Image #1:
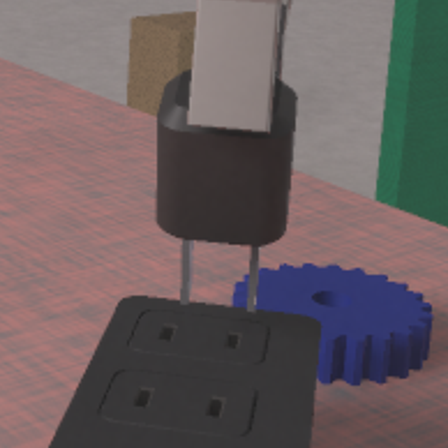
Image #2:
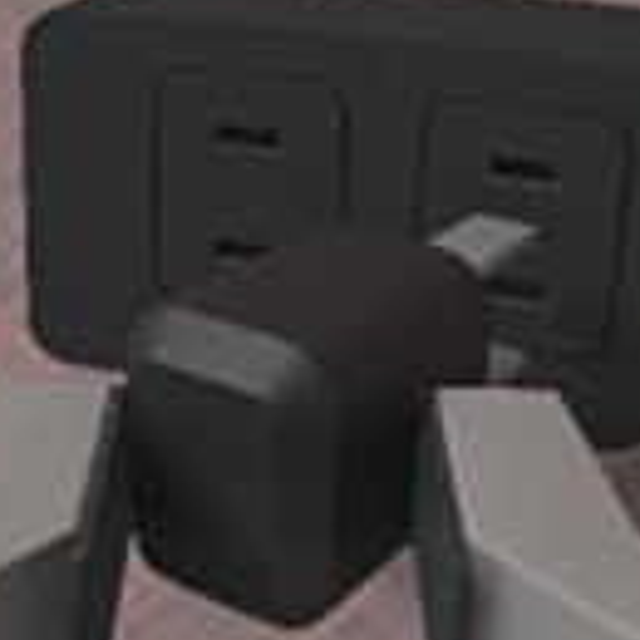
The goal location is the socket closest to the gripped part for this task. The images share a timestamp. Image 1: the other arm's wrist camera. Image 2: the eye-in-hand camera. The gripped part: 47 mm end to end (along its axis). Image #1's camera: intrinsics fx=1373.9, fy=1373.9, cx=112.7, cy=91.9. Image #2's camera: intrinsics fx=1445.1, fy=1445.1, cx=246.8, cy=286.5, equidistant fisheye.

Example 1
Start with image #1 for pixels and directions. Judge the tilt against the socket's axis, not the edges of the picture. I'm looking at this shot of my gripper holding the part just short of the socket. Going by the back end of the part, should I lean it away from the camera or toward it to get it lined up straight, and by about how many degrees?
Away from the camera, 18.3°

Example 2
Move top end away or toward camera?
away

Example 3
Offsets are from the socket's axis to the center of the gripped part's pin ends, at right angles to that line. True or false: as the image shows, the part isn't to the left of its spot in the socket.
True
